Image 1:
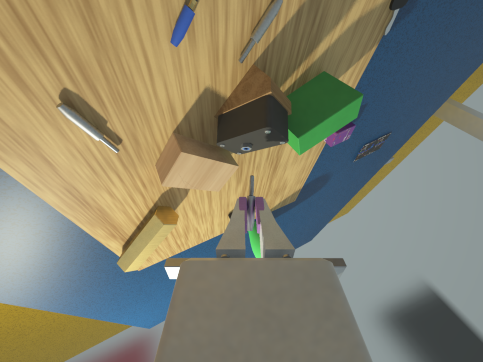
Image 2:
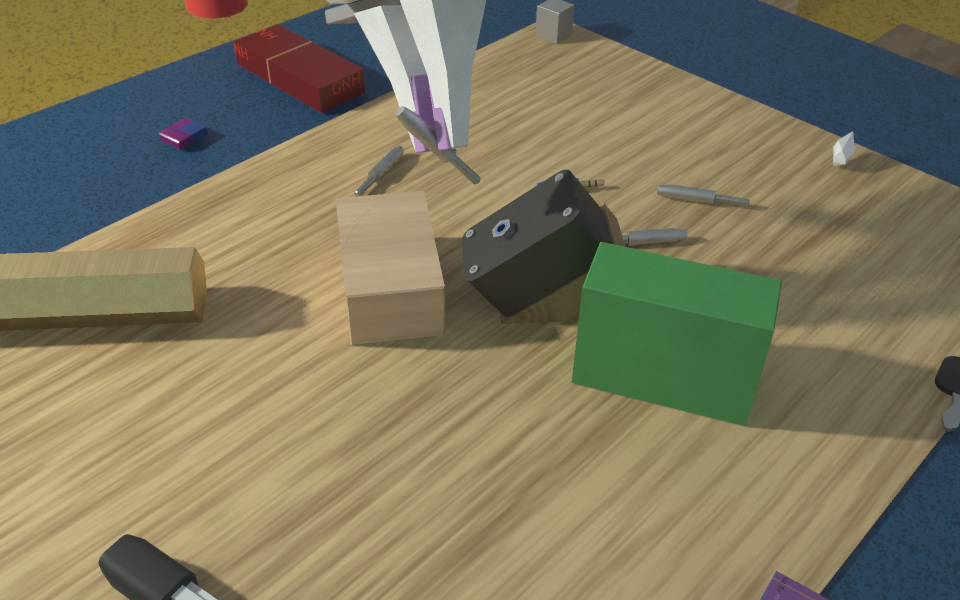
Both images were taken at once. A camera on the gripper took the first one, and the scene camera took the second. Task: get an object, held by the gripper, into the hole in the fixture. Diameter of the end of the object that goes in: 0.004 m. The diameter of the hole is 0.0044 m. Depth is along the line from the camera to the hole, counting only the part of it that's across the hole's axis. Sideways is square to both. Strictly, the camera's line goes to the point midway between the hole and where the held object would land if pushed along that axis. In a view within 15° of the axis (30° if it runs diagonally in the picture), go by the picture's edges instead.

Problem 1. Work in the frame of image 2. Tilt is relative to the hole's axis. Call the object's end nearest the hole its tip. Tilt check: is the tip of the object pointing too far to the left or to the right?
right

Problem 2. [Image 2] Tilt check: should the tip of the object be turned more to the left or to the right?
left

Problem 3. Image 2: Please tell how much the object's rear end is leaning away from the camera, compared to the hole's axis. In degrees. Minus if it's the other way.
-1.0

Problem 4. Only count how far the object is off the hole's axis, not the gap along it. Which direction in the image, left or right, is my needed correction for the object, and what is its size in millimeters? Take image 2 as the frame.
Left, 6.3 mm

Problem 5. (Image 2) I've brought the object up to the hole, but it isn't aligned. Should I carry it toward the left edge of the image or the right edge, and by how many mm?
The left edge, 6.3 mm

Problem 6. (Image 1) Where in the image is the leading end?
(252,175)

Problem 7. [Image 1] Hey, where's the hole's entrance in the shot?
(246,148)

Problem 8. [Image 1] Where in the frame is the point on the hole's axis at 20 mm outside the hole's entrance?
(245,169)

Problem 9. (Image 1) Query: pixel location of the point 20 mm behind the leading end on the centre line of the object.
(251,198)

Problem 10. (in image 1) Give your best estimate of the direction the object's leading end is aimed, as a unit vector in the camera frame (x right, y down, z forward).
[0.05, -0.99, 0.13]

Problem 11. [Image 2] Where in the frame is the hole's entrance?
(501,228)

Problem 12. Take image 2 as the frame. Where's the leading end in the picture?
(477,181)

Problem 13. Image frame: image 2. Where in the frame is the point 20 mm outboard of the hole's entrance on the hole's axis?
(473,199)

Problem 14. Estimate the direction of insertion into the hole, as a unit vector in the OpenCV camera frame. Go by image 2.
[0.58, 0.57, 0.58]

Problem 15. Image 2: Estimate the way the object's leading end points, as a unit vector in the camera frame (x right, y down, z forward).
[0.63, 0.51, 0.58]

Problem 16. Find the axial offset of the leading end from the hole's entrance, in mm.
26.4

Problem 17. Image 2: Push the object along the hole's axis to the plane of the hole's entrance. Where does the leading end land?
(514,220)

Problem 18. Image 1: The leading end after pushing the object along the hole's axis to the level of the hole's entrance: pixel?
(252,147)

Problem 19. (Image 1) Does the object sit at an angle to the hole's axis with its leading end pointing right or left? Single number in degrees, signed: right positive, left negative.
1.7
